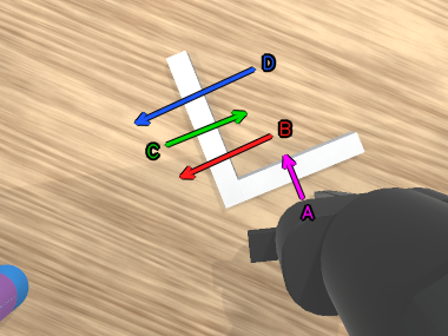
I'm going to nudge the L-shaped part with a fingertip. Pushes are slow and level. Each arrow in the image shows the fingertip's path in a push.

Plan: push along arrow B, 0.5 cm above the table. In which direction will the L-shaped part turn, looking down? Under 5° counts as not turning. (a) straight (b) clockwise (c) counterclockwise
a
